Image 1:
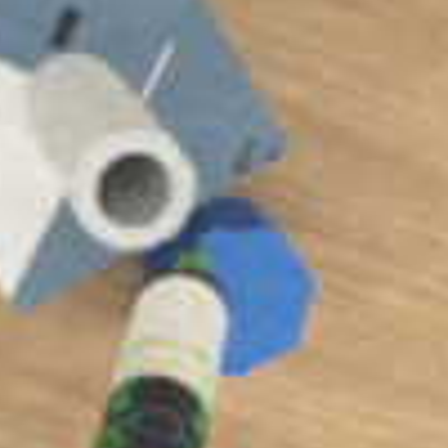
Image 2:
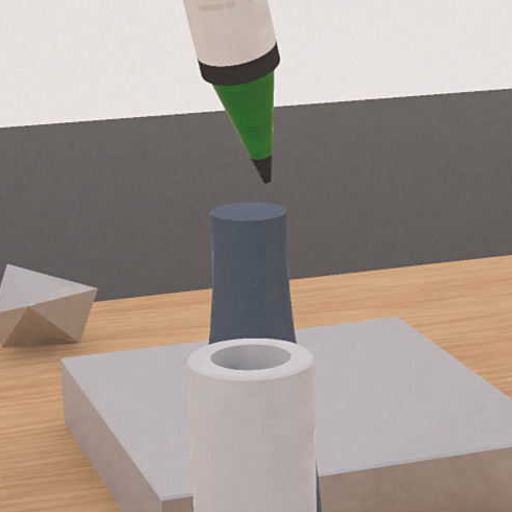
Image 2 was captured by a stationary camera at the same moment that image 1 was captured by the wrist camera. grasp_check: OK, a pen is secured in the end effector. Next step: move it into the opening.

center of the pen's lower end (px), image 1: (196, 247)
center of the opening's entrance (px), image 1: (134, 190)
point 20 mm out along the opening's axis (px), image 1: (162, 232)
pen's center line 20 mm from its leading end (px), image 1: (181, 315)
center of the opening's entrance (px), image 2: (250, 357)
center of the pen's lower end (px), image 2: (267, 181)
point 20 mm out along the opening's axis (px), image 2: (246, 221)
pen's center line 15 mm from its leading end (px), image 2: (245, 85)
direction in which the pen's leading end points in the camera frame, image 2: [0.17, 0.80, 0.58]
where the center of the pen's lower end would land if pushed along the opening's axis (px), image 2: (271, 352)
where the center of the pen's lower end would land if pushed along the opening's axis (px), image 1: (157, 193)
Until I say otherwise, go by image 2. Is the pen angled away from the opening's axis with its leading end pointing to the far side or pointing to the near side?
far side
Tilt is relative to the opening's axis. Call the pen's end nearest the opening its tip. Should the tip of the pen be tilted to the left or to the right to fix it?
The tip should be tilted to the left.
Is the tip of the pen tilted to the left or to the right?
The tip is tilted to the right.
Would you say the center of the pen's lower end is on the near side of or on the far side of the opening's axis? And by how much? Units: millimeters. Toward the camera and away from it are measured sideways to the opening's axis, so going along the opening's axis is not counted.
far side, 1.8 mm
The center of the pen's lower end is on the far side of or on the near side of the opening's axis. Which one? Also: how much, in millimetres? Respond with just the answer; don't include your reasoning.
far side, 1.8 mm
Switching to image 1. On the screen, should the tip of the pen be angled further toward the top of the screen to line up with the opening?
No
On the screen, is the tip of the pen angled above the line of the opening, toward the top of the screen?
Yes
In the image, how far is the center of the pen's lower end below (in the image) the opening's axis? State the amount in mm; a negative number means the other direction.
0.3
